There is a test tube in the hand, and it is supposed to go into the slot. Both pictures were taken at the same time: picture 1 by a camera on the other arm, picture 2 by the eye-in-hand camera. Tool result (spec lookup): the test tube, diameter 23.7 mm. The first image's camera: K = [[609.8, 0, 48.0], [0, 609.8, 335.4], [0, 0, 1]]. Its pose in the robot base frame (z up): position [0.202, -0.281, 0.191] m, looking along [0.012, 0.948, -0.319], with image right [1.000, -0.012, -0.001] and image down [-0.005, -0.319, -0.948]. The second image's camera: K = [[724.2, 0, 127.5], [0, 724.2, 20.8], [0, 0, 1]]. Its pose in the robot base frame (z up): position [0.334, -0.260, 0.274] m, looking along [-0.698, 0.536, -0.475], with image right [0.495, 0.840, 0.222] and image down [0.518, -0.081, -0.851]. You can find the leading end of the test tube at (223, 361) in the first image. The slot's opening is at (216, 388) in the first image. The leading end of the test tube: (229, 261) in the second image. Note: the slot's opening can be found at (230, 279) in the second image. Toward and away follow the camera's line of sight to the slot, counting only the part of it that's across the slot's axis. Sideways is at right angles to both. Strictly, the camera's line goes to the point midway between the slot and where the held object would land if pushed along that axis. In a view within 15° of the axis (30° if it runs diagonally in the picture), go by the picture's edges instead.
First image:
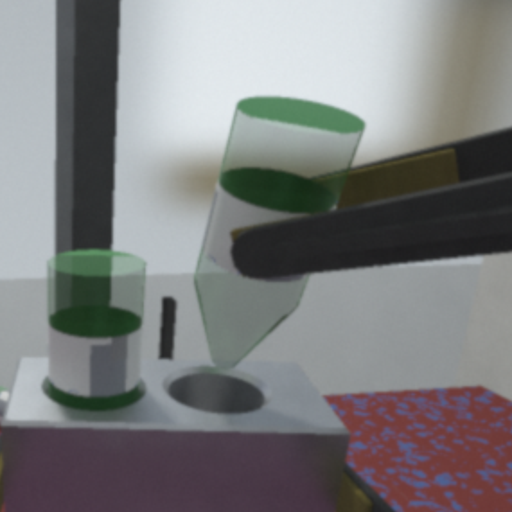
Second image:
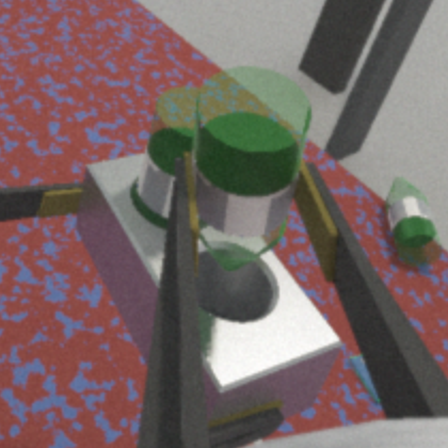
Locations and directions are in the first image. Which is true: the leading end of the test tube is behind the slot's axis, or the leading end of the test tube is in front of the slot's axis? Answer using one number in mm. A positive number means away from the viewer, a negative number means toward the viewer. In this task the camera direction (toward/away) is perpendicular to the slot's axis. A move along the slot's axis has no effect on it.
-2.8
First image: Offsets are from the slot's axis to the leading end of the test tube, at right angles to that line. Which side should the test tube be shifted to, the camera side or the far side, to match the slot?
The far side, 2.8 mm.
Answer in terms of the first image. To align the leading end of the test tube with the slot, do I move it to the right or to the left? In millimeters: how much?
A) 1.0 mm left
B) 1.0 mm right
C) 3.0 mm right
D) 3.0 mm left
A
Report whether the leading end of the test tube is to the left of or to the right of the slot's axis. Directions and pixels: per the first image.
right
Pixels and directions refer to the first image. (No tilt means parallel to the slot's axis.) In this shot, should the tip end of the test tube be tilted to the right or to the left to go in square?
It should be tilted to the right.
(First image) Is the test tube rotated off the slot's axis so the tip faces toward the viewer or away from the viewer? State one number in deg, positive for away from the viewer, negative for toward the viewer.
12
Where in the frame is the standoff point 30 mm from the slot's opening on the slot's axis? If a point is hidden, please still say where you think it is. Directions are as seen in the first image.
(228, 275)
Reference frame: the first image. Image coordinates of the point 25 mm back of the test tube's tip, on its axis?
(250, 274)
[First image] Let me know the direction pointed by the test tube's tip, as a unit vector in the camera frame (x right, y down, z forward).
[-0.07, 0.80, 0.59]
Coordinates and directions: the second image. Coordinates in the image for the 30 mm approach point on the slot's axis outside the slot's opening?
(258, 199)
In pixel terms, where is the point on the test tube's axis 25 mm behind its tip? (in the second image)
(238, 205)
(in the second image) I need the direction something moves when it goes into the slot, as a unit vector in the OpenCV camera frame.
[-0.17, 0.85, 0.50]
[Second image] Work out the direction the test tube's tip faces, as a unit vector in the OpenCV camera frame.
[0.01, 0.75, 0.66]
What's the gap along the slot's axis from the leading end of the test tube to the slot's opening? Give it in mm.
8.9 mm
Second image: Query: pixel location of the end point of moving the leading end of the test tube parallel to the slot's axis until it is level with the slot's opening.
(221, 283)
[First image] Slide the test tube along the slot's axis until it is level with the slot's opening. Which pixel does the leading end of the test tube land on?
(220, 393)
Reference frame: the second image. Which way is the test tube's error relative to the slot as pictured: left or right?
Left
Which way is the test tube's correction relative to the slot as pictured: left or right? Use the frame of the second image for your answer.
Right
